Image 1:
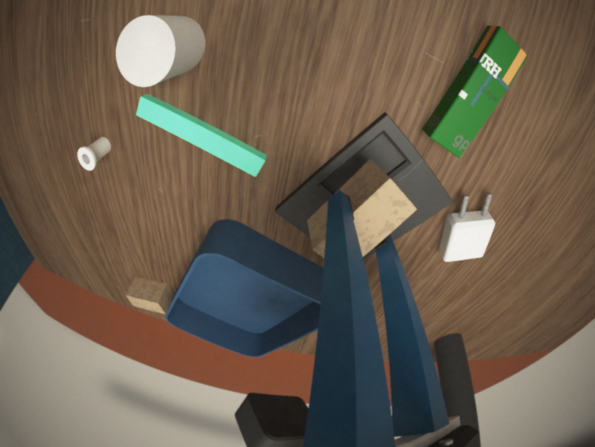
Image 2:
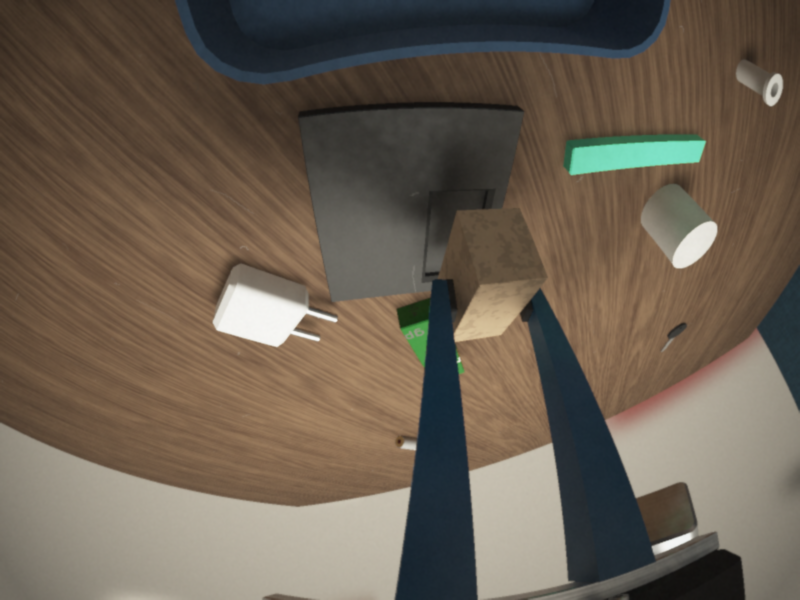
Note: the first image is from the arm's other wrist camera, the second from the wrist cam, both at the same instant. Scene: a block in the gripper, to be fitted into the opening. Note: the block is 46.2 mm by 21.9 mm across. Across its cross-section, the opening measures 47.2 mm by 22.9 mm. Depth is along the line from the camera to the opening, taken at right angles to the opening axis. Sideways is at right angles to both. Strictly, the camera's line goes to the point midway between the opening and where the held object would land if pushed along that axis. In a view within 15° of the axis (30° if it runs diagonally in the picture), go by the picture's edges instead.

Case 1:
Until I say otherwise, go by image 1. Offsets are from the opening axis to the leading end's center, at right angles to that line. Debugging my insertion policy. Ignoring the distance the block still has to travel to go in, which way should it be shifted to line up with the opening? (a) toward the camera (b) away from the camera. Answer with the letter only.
a

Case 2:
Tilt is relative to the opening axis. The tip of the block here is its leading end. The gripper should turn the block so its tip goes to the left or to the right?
So the tip goes to the right.

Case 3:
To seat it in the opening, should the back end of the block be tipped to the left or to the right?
left

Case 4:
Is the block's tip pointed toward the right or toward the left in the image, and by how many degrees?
Toward the left, 11°

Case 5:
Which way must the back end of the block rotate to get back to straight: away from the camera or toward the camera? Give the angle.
Away from the camera, 7°

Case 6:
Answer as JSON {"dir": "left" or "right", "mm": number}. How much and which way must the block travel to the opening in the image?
{"dir": "right", "mm": 9.5}

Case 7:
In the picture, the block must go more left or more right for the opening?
More right

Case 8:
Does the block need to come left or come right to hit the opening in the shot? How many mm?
Right, 9.5 mm
